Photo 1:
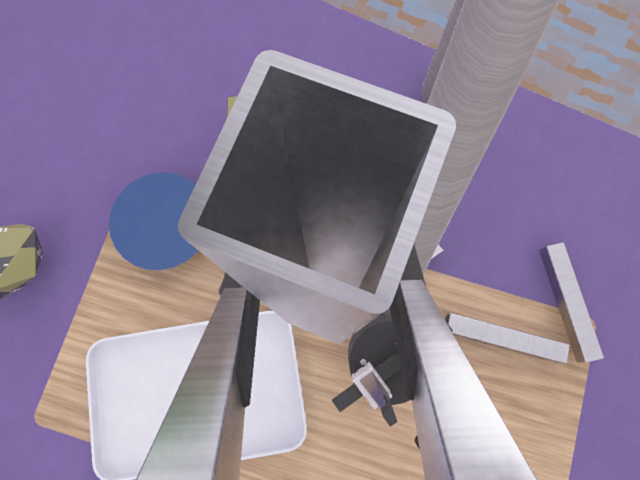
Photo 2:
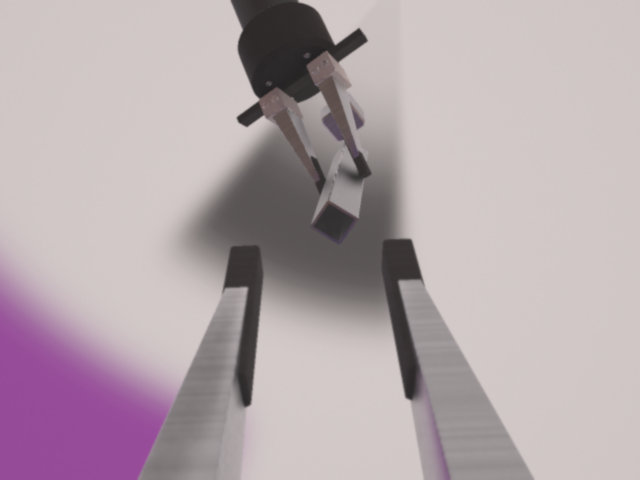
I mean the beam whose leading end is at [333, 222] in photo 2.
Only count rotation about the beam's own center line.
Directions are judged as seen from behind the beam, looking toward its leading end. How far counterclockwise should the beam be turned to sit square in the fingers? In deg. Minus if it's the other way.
24
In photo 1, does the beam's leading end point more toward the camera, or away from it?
Away
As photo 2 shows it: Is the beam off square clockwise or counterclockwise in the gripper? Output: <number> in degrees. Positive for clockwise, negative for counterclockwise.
-24
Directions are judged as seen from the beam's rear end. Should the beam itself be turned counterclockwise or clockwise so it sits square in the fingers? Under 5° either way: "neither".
Counterclockwise
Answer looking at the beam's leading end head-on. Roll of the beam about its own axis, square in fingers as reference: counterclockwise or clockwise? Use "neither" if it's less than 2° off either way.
Counterclockwise
